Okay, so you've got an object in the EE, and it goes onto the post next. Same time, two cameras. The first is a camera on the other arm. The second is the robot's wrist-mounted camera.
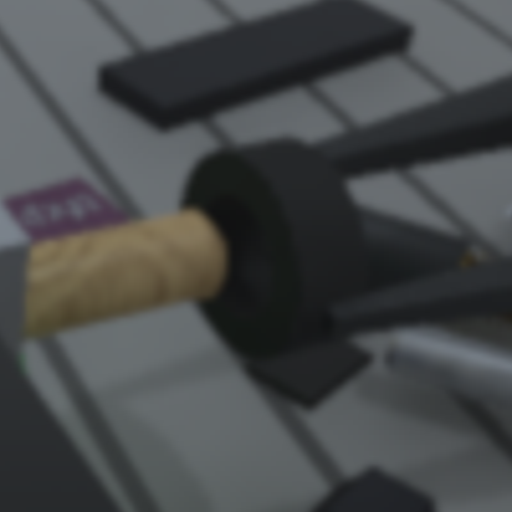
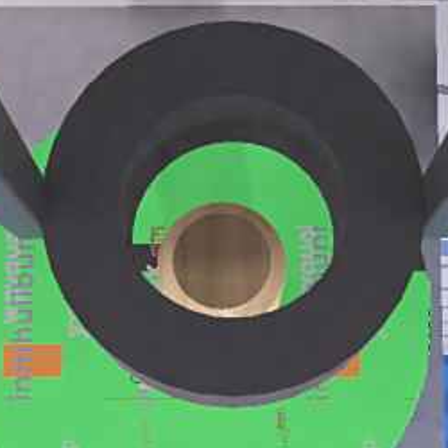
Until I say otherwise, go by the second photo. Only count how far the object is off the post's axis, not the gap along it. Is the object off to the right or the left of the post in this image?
The right
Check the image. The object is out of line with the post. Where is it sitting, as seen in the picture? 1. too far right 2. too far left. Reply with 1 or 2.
1
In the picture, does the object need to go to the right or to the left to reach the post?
It needs to go to the left.
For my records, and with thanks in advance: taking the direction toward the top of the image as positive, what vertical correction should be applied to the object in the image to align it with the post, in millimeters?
-1.4 mm
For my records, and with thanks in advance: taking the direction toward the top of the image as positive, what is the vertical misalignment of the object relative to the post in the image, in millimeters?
+1.4 mm
